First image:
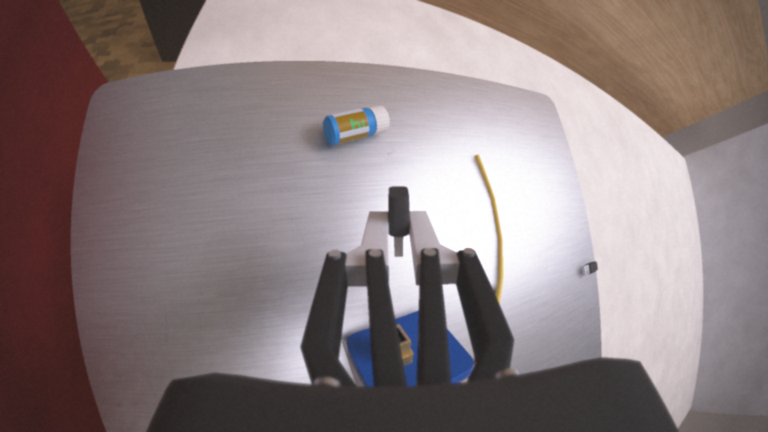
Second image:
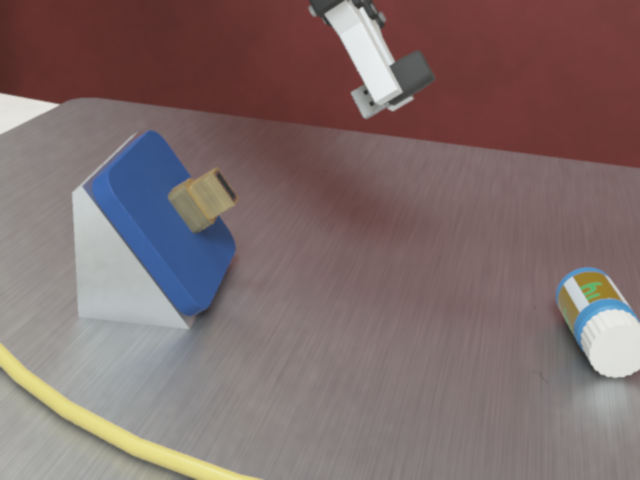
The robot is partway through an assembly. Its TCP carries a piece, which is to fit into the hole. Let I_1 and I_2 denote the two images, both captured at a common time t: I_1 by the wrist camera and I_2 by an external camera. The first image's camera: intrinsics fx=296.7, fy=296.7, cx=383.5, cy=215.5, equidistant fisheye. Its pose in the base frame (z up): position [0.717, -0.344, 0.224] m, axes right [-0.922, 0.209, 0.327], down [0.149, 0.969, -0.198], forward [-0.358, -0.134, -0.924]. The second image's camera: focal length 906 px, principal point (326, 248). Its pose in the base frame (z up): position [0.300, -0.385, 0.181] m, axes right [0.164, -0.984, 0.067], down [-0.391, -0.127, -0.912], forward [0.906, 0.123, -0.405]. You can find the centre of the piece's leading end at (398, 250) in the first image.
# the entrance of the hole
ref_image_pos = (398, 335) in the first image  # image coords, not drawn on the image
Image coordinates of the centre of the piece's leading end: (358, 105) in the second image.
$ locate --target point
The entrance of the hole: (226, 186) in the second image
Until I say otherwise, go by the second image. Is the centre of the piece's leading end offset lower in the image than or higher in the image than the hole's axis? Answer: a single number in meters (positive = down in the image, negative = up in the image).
0.000
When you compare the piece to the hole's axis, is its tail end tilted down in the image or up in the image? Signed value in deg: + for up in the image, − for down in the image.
0
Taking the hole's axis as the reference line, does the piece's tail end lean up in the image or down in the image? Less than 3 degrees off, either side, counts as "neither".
neither
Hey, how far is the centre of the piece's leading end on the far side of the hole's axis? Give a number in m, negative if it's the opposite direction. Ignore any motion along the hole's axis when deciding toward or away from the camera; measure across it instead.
+0.001
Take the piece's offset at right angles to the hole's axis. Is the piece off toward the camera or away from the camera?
away from the camera
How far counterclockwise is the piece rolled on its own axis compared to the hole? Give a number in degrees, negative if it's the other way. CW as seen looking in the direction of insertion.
-25
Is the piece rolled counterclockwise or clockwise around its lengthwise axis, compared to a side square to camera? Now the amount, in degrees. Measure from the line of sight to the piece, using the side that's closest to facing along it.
Clockwise, 15 degrees
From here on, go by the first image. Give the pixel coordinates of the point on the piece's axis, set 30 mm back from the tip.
(398, 195)
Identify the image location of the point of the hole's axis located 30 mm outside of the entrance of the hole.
(399, 302)
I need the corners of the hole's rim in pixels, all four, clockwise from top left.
(391, 329), (397, 327), (406, 340), (399, 343)
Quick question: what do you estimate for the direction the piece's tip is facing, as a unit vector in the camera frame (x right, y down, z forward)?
[0.02, 0.89, 0.46]
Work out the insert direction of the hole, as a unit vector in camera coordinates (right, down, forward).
[0.02, 0.89, 0.46]
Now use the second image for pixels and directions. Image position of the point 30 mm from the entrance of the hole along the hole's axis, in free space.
(283, 151)
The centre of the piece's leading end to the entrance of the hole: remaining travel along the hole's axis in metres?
0.067 m
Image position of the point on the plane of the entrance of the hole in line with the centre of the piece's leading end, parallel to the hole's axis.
(226, 185)
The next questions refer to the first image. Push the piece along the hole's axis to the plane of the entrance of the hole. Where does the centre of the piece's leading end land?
(397, 335)
